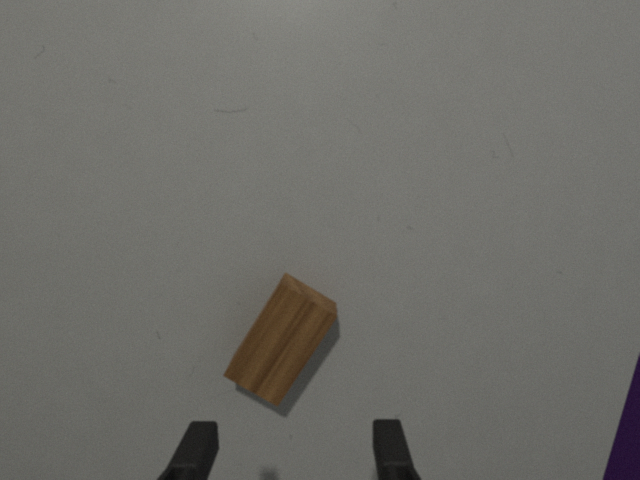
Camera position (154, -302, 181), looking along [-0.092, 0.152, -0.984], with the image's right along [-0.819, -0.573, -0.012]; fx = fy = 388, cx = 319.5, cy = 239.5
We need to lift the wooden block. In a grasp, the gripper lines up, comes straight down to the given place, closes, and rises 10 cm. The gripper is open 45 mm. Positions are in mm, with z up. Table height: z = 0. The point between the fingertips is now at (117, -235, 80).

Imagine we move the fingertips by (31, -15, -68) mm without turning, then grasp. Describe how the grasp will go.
A finger catches its edge, and pushes it aside.

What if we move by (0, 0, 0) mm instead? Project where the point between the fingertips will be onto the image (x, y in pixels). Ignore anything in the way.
(295, 434)
